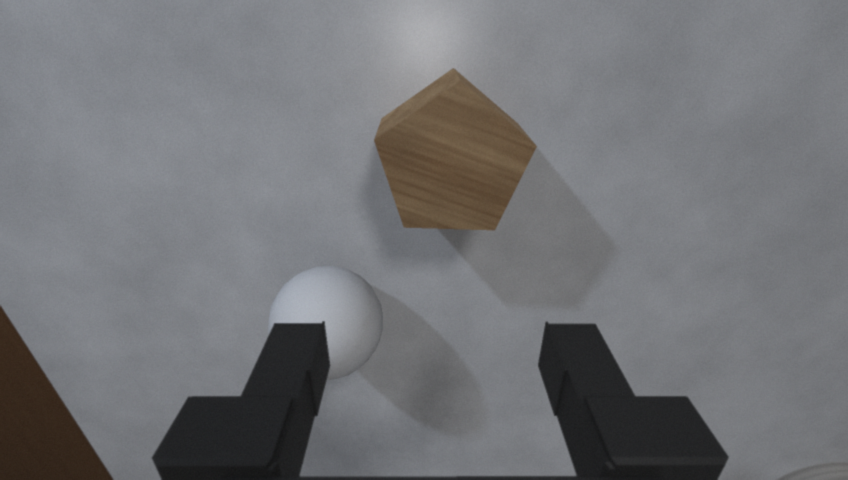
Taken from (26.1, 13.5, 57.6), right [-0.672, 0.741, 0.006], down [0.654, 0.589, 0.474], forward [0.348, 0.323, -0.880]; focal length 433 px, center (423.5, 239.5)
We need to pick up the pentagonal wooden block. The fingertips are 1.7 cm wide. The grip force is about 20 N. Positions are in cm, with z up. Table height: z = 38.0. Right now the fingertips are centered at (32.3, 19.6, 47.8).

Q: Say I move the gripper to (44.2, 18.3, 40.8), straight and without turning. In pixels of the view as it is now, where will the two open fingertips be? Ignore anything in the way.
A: (196, 368) and (317, 368)

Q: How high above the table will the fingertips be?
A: 2.8 cm

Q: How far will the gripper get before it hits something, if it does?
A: About 10.0 cm
